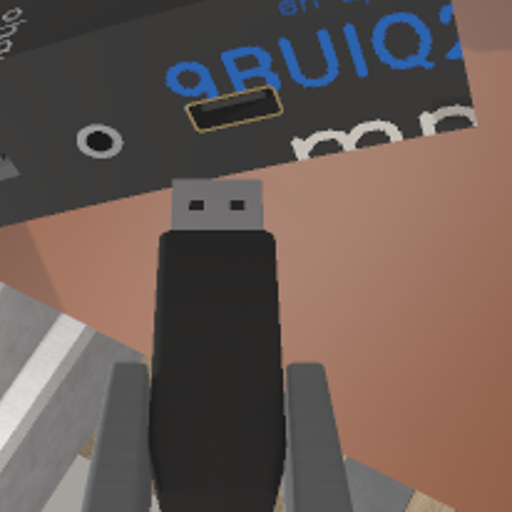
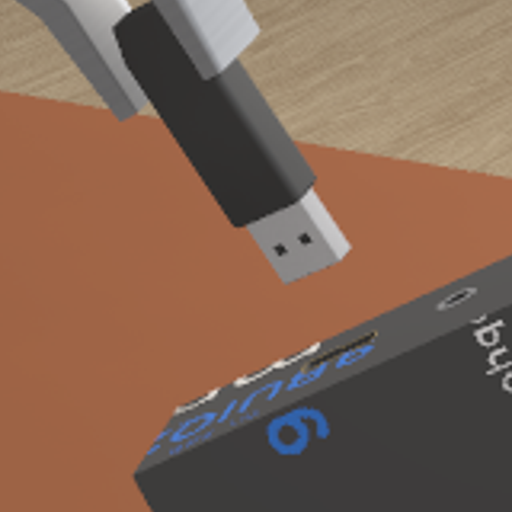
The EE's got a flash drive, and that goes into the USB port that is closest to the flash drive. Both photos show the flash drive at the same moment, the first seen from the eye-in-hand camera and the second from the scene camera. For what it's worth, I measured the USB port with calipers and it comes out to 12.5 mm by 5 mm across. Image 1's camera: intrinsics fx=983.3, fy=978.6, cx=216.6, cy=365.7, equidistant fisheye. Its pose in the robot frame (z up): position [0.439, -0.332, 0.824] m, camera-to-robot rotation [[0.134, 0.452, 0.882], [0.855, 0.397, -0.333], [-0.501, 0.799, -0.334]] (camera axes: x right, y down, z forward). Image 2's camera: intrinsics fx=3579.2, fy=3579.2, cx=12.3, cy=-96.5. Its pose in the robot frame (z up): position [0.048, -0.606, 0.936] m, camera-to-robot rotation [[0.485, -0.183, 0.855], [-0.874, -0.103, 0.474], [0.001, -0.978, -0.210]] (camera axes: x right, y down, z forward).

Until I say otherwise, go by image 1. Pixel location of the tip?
(217, 190)

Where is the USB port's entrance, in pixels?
(234, 109)

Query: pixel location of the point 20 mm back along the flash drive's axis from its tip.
(217, 296)

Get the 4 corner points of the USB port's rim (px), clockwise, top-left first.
(187, 106), (271, 86), (281, 112), (199, 130)

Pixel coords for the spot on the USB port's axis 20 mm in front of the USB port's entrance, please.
(230, 210)

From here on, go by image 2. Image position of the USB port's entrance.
(339, 352)

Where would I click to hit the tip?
(318, 266)

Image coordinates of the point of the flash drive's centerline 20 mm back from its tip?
(249, 163)

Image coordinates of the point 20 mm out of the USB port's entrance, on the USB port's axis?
(278, 241)

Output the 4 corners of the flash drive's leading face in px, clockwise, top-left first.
(296, 271), (352, 247), (340, 262), (284, 285)

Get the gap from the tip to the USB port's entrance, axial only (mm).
13

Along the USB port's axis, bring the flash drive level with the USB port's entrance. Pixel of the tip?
(357, 339)

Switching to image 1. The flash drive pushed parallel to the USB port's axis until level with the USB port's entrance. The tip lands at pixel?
(220, 125)

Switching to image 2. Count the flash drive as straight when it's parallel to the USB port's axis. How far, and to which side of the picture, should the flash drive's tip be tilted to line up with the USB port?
5° to the left

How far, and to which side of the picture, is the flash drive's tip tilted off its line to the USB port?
5° to the right

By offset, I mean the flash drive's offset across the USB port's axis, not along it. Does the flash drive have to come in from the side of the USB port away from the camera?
Yes

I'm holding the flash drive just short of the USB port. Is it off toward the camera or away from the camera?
It's off away from the camera.

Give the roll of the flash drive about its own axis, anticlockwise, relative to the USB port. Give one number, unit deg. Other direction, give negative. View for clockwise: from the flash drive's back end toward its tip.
-19

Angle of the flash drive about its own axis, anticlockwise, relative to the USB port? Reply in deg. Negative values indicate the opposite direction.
-19

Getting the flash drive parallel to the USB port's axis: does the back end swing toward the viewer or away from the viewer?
away

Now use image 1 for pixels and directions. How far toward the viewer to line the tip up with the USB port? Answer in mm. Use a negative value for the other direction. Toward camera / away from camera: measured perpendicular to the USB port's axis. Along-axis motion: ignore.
+3

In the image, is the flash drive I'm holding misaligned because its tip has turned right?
No

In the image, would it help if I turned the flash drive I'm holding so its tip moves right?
Yes
